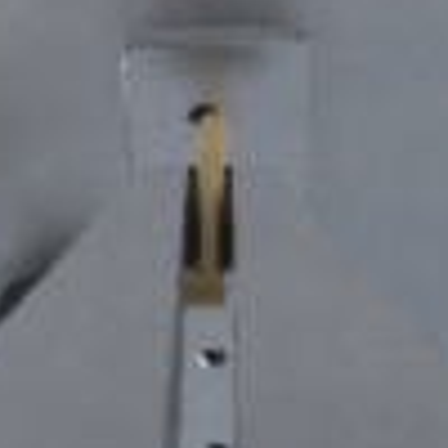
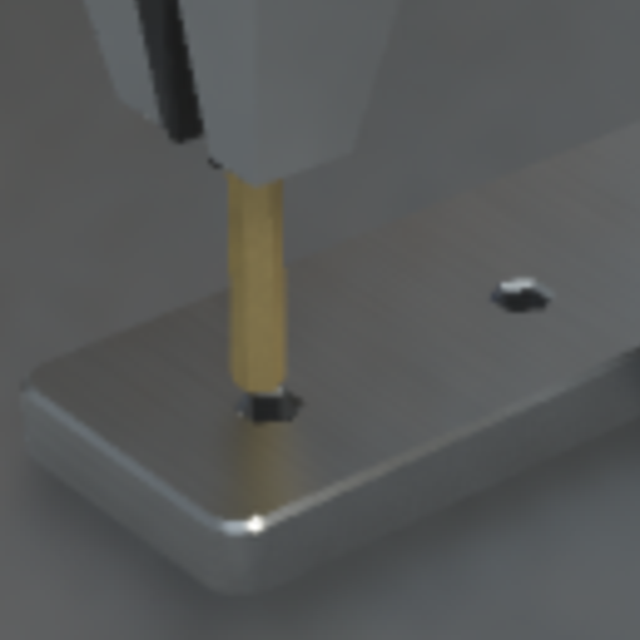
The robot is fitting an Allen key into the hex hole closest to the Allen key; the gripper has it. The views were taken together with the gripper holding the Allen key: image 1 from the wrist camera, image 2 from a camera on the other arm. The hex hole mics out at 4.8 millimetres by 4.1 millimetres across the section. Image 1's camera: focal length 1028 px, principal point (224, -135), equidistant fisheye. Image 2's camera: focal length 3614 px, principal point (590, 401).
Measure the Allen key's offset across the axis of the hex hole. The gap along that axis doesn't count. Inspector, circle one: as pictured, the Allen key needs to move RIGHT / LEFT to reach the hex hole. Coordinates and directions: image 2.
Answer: Right
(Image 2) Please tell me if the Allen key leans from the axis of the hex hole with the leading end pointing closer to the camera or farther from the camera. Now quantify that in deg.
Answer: 0 deg
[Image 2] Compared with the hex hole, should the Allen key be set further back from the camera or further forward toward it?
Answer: Further forward
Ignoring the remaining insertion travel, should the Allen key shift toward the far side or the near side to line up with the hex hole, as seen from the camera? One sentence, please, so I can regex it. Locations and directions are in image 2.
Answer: It should shift toward the near side.
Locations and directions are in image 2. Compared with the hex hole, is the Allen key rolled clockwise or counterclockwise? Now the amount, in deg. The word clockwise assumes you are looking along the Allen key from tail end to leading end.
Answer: Unclear from this view: somewhere between 12 deg clockwise and 29 deg counterclockwise. I'd look again from closer, or from another side.
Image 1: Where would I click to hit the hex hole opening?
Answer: (203, 117)
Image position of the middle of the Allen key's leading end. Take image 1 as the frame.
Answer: (213, 122)
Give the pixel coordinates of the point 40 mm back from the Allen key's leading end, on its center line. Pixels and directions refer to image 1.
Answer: (208, 268)
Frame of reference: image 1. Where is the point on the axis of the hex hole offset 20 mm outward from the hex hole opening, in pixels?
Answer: (200, 179)
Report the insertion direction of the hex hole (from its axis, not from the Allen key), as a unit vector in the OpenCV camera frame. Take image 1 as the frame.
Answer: [0.00, -0.25, 0.97]
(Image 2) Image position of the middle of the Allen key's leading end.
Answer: (259, 382)
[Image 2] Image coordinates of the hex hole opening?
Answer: (269, 405)
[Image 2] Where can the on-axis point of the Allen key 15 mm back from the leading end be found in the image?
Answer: (255, 221)
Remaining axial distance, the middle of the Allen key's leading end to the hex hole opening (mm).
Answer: 1 mm
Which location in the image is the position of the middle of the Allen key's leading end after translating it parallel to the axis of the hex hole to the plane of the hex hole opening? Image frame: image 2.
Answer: (259, 395)
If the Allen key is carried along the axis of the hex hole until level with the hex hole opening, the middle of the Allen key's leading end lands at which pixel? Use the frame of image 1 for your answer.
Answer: (213, 118)
